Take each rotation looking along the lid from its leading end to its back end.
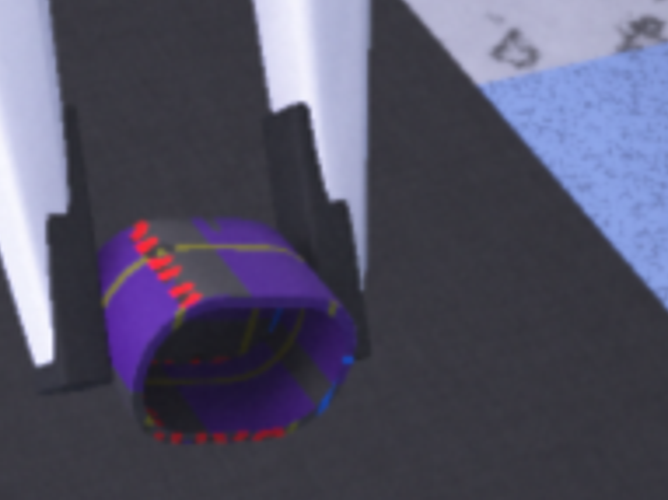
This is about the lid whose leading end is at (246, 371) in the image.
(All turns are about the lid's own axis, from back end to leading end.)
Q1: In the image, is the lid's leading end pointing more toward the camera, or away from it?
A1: Toward

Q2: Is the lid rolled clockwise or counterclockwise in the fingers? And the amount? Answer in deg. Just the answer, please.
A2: Clockwise, 2°
